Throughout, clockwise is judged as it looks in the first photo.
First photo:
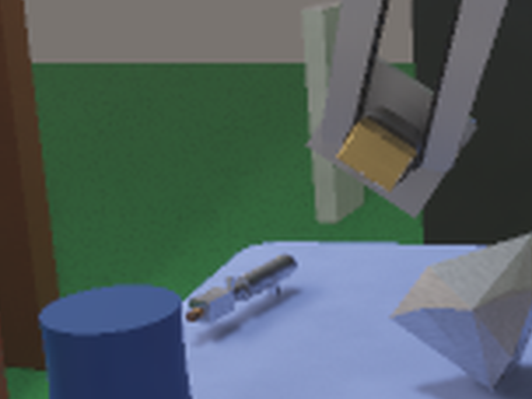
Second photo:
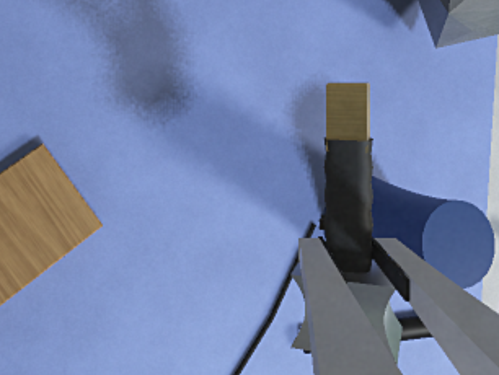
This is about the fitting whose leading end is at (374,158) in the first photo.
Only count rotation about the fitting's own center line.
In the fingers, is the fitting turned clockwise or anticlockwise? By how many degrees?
20° clockwise

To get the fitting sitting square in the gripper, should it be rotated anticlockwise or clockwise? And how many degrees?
20° anticlockwise
